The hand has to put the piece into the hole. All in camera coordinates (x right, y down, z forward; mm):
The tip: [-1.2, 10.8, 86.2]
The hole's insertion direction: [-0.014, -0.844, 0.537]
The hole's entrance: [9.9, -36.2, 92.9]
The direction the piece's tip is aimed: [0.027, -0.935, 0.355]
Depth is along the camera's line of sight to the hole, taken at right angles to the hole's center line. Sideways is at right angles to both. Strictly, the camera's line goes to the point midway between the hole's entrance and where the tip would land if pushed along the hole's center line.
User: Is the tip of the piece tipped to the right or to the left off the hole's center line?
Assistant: Right
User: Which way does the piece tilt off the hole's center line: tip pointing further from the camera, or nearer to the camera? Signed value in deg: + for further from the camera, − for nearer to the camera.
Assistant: -11
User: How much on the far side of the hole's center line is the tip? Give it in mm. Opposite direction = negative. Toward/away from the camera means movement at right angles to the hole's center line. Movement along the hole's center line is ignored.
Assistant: 18.6
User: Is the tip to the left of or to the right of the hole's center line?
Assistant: Left
